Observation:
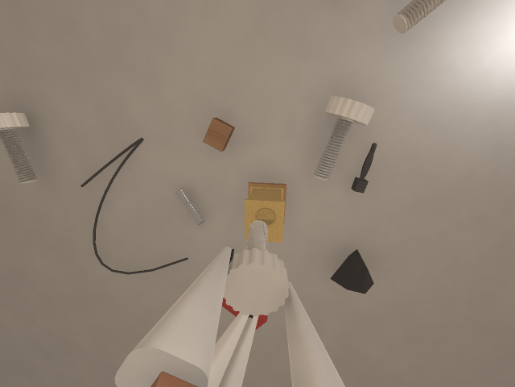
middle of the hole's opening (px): x=265, y=217
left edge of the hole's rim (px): x=256, y=216
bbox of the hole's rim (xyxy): [256, 209, 274, 226]
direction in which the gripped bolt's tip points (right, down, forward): [0.03, -0.36, 0.93]
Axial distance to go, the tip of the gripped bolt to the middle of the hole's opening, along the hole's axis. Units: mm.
Can't tell exactly at this size: probably 17 to 44 mm. A closer look would settle it.
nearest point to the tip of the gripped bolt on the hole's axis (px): x=264, y=226
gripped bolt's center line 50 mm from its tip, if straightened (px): x=253, y=255
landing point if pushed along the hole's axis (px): x=260, y=219
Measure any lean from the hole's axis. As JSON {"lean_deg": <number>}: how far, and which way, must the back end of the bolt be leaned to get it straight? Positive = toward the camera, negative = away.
{"lean_deg": 2}
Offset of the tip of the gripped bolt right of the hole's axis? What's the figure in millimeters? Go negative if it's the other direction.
-5.7
